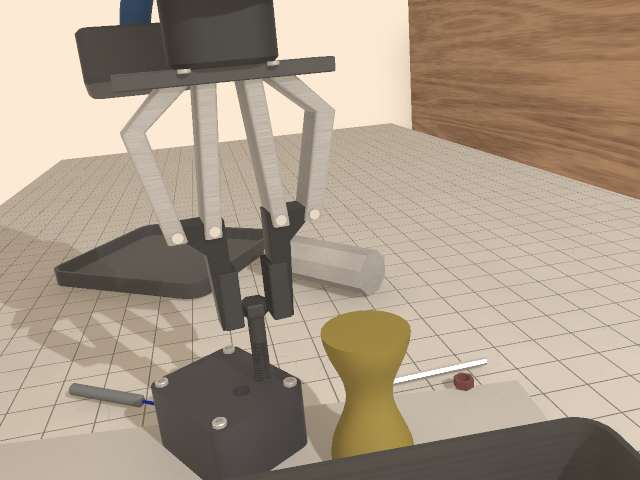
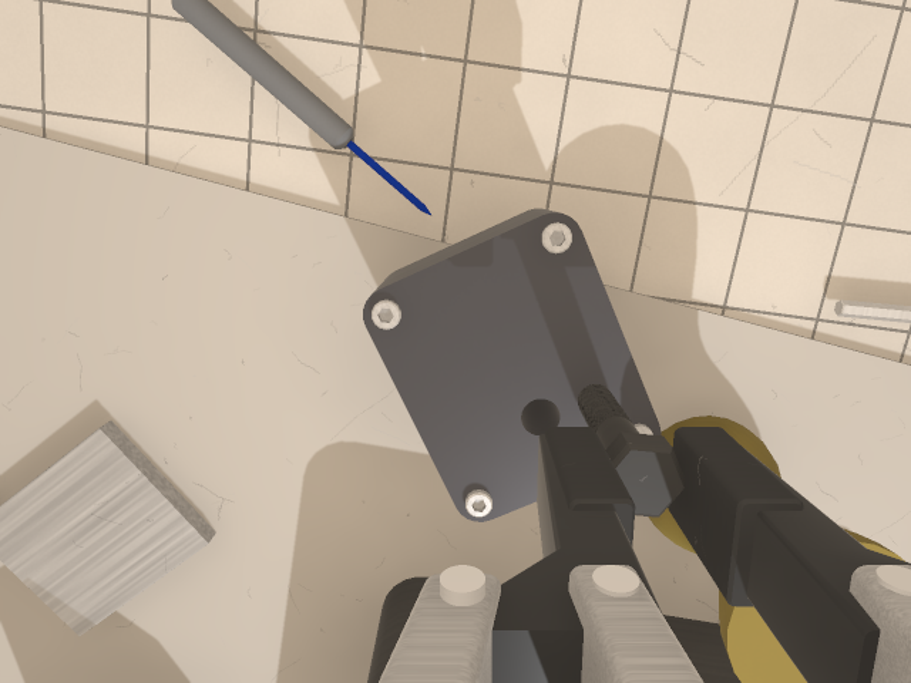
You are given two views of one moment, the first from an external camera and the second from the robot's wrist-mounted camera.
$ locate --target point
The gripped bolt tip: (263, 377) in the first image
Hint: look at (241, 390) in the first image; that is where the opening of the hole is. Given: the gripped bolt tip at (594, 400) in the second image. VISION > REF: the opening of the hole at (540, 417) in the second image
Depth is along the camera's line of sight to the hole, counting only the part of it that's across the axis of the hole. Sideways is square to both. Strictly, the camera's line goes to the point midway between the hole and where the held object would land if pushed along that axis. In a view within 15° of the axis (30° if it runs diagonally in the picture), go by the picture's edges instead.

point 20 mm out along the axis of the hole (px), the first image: (235, 352)
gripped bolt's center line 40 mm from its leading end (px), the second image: (644, 481)
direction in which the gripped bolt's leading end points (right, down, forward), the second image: [0.00, -0.24, 0.97]
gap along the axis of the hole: 1.0 mm
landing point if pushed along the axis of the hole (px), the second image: (593, 398)
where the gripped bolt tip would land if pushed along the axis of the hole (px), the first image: (263, 379)
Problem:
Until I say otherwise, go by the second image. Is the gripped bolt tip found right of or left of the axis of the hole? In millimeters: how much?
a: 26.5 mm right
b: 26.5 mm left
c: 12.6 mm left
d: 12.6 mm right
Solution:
d
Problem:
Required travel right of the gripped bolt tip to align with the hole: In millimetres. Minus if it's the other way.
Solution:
-12.6
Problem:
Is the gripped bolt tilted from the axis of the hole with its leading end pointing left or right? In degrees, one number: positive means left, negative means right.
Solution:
0
